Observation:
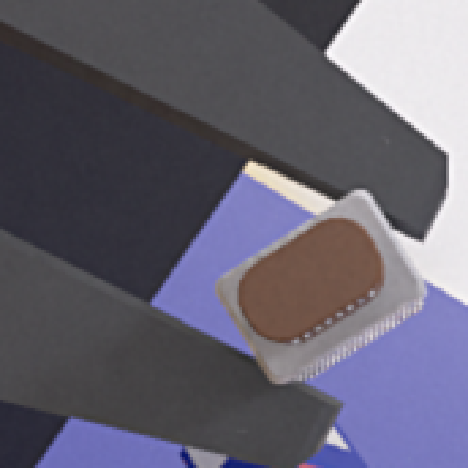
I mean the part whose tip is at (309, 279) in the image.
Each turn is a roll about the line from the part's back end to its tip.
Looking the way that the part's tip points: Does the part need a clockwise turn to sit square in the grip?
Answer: yes

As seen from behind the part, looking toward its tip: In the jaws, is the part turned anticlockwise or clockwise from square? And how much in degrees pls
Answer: anticlockwise, 31°

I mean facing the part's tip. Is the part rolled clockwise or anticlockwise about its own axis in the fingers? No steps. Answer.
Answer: clockwise
